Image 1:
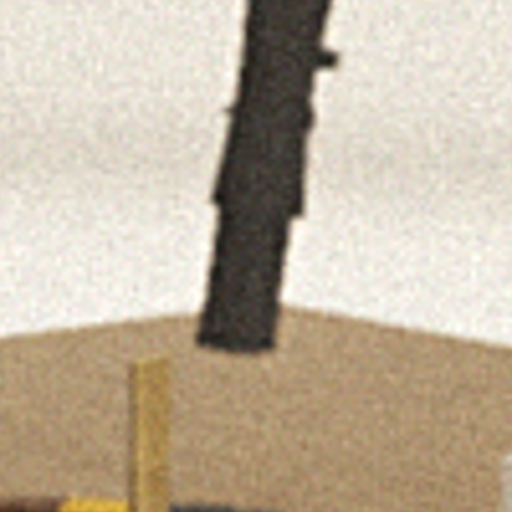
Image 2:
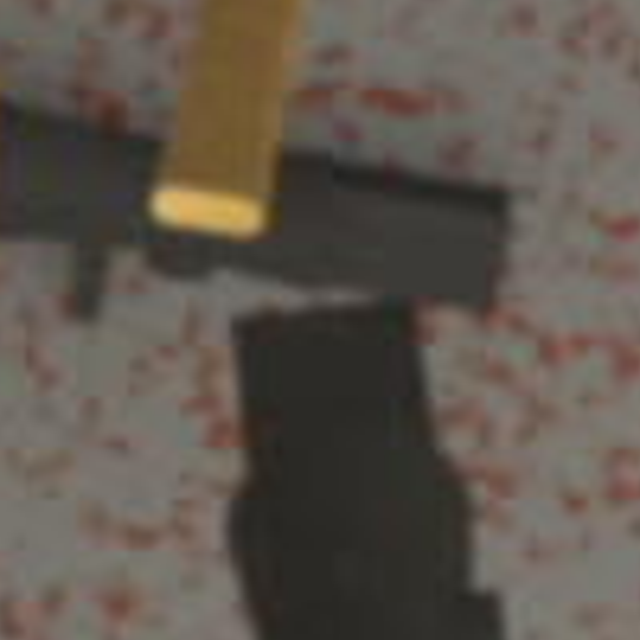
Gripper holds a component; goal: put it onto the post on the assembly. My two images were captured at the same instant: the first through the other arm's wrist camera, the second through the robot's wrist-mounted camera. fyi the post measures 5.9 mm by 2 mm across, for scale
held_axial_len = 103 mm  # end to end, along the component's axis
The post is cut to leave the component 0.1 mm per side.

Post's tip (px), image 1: (152, 358)
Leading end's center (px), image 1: (234, 350)
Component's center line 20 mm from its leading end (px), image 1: (260, 185)
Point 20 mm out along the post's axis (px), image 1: (155, 191)
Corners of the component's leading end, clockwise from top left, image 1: (192, 347), (233, 345), (275, 354), (236, 356)
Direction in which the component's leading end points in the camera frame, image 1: [-0.15, 0.99, -0.02]
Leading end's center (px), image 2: (326, 350)
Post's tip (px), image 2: (207, 211)
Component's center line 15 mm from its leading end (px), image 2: (347, 505)
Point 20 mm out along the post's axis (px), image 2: (170, 394)
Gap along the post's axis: 1.0 mm
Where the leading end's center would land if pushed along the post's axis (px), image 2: (327, 342)
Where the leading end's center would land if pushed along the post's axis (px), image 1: (234, 358)
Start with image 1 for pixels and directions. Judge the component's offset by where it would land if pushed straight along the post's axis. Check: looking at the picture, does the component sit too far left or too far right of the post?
Too far right
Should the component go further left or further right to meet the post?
left
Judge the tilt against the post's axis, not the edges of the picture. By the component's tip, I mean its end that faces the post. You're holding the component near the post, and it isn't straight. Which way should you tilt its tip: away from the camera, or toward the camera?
away
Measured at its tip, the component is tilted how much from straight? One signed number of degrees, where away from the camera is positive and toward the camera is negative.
-4°
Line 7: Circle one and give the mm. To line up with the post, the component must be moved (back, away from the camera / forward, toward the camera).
Forward, toward the camera, 0.8 mm
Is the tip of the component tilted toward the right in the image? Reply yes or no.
no
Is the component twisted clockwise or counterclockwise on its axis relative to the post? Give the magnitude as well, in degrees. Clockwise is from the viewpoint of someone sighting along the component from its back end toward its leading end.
13° counterclockwise
